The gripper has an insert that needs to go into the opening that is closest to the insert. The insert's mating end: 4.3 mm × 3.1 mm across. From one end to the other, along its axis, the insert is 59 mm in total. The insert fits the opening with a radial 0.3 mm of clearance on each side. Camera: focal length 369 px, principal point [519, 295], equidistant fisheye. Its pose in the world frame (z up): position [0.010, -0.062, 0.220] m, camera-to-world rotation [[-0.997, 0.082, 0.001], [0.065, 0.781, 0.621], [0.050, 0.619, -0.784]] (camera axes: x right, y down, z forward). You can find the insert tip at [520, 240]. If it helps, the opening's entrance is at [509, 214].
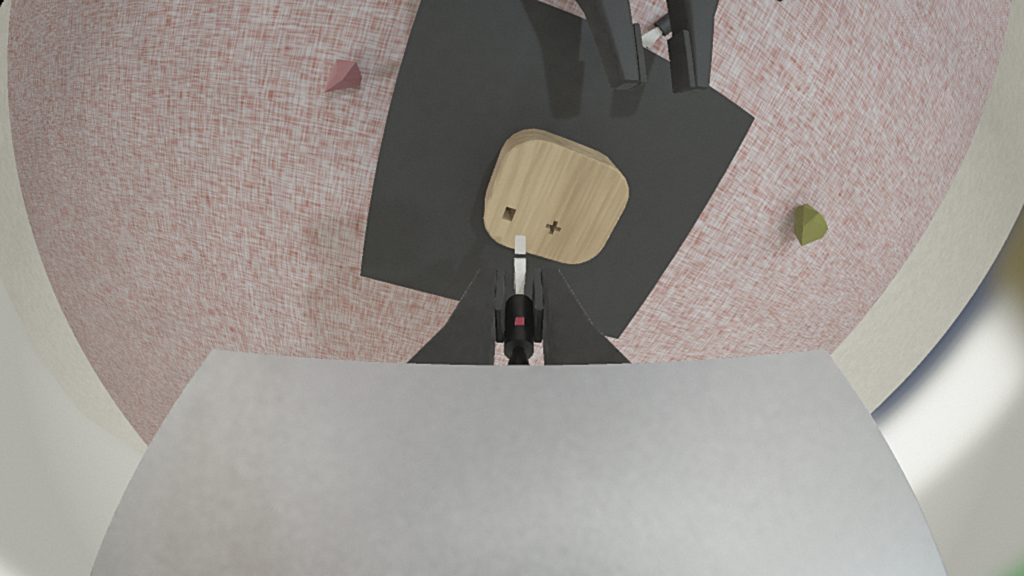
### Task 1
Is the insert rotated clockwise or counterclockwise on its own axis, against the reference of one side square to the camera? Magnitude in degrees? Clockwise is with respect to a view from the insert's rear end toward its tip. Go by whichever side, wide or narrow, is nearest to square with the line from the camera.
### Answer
1° clockwise
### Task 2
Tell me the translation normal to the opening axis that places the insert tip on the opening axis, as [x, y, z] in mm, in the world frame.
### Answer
[2.9, -0.4, 0.0]
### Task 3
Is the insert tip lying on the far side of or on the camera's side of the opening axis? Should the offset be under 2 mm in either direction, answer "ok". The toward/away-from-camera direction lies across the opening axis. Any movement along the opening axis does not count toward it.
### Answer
ok
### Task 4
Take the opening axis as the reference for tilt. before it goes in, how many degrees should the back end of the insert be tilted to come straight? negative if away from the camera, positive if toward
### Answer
+11°
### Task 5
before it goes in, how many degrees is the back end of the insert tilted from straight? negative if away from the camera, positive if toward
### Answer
-11°
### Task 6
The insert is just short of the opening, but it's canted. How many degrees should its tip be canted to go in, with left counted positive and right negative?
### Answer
+4°
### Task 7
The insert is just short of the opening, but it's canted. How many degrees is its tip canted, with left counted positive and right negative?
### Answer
-4°
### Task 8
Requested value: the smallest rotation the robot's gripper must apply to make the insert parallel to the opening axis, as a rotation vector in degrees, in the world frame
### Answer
[11, -4, 0]
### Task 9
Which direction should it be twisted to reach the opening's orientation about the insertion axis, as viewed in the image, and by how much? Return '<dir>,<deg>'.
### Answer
clockwise,19
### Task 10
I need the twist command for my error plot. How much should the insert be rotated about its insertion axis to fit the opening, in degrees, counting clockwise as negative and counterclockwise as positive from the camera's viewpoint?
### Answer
-19°
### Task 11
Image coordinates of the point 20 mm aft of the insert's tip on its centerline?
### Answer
[519, 289]
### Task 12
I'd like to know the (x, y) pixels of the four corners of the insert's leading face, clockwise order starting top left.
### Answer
[515, 235], [525, 235], [524, 246], [515, 245]
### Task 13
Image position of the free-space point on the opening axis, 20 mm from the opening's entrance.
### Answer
[510, 242]
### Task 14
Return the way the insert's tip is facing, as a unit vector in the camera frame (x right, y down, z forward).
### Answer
[0.01, -0.76, 0.65]
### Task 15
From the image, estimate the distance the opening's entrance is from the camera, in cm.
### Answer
13.0 cm
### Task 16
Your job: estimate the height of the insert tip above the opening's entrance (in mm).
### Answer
19
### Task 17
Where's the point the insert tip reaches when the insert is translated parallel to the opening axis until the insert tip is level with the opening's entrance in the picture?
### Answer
[517, 214]
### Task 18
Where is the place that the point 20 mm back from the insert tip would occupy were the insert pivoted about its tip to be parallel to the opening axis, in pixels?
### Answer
[524, 278]
